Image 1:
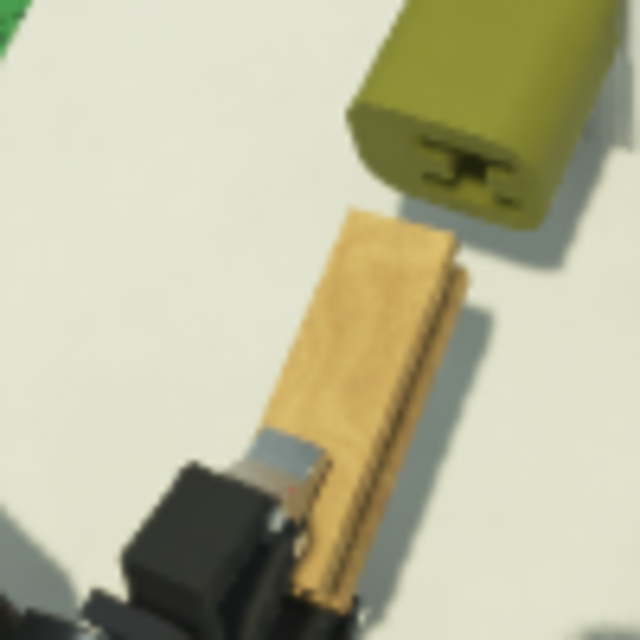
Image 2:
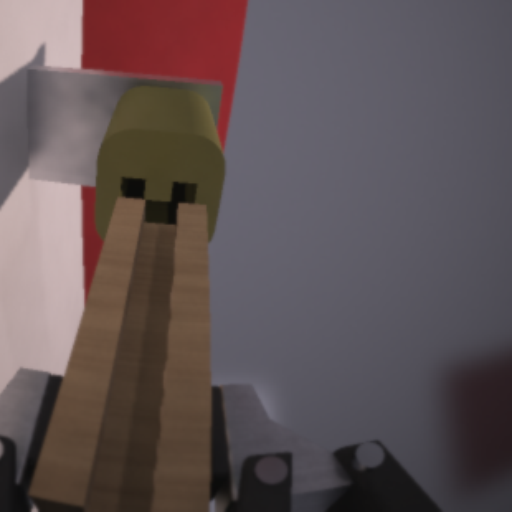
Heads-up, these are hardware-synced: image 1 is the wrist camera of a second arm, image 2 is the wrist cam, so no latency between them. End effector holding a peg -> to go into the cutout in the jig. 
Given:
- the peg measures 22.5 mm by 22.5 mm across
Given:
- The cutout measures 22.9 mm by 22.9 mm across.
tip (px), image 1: (412, 244)
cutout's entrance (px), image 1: (468, 177)
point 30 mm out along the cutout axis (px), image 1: (411, 299)
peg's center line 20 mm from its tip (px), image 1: (377, 331)
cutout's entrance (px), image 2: (155, 212)
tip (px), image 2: (159, 236)
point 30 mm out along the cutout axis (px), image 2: (152, 275)
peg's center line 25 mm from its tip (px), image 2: (150, 304)
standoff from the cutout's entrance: 18.9 mm
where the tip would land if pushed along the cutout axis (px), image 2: (160, 200)
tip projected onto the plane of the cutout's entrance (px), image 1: (448, 168)
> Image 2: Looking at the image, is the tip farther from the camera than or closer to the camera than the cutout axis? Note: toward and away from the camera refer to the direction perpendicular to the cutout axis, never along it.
closer
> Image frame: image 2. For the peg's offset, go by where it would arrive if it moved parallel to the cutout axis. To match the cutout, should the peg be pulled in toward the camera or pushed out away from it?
Pushed out
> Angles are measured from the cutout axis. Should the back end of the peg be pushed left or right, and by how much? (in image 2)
Right, 3°
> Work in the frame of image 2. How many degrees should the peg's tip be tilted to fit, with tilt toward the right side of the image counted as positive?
-3°
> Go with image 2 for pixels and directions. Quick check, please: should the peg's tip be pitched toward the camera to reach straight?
No
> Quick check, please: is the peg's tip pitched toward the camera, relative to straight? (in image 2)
Yes
